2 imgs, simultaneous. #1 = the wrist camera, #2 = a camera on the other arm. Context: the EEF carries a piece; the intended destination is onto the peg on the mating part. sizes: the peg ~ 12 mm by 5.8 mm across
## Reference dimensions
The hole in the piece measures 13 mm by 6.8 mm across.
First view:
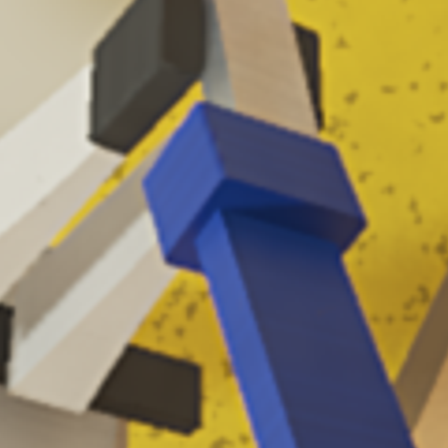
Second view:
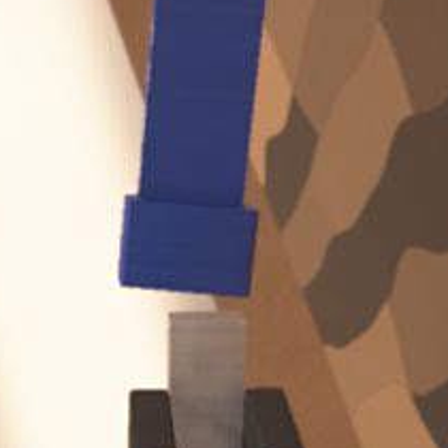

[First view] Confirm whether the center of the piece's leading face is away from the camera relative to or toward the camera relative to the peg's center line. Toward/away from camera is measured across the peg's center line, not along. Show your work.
The first view: leading end at (239, 164), peg at (265, 144)
The second view: leading end at (180, 285), peg at (206, 316)
Let g be the gap along the axis, d the offset away from the first view's camera, and s the offset to the right in the first view
s ≈ -3.5 mm
In the first view it looks 1.6 mm out along the axis: 0.67 g + 0.74 d + 0.01 s = 1.6
In the second view it looks 4.7 mm out along the axis: 0.97 g - 0.17 d + 0.19 s = 4.7
Solving: g = 5.1 mm, d = -2.4 mm
Answer: toward
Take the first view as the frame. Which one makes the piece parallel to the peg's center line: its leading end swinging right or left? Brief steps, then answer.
Leading end at (239, 164)
30 mm back along its center line: (305, 353)
If it were straight, that would be at (275, 358)
The difference has a component of 30.0 px right
At about 9.65 px/mm, that's 30.0 / 9.65 = 3.1 mm
Its tail end leans asin(3.1 / 30) = 6° that way, so its leading end points left
Answer: right
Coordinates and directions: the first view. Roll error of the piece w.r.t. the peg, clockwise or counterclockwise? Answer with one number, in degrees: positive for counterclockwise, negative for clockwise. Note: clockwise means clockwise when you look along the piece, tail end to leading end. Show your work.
Across its leading end, its midline runs from (209, 205) to (271, 120)
Matched to the peg, that would run from (209, 205) to (270, 120)
So it's rolled about 0°
Answer: 0
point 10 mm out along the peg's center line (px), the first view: (277, 201)
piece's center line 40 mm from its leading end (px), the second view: (206, 23)
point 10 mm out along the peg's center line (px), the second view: (207, 254)
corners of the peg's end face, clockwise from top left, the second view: (167, 311), (240, 311), (246, 320), (170, 321)
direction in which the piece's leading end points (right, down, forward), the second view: [-0.08, 0.98, 0.18]
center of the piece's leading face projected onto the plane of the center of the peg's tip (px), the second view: (179, 316)
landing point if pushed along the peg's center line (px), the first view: (234, 135)
